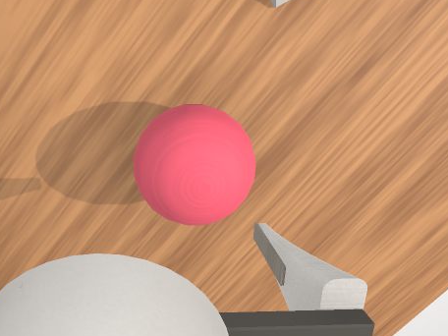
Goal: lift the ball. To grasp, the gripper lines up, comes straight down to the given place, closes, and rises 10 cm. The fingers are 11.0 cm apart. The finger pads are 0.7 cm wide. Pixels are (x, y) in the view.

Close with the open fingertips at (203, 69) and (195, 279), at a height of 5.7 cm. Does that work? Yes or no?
No
